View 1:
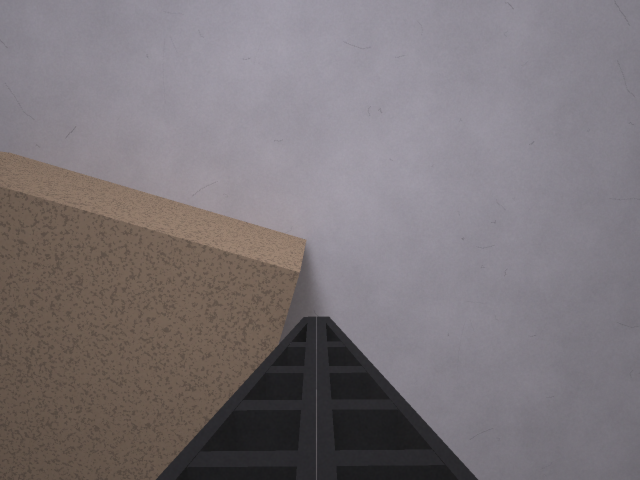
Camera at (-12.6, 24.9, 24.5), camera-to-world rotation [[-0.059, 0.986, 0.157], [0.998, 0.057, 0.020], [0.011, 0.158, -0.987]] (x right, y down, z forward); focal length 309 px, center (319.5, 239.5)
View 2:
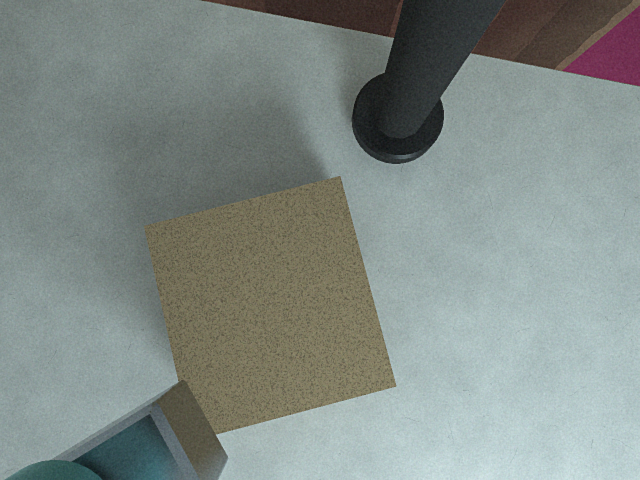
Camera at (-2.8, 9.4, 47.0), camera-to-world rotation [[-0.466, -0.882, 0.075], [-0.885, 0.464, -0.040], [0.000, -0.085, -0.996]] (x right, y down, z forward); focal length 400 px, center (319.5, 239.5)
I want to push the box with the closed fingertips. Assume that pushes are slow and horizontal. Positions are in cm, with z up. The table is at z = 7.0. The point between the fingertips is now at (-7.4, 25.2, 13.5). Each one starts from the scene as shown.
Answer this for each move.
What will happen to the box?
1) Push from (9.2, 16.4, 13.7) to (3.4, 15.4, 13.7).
It slides along with almost no turn.
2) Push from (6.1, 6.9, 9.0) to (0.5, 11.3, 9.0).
It slides along with almost no turn.
